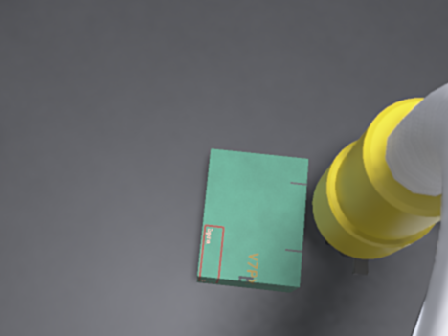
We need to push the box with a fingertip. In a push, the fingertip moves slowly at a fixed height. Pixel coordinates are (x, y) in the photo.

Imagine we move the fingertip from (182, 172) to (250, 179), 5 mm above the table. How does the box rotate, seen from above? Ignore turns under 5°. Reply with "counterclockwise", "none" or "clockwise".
clockwise
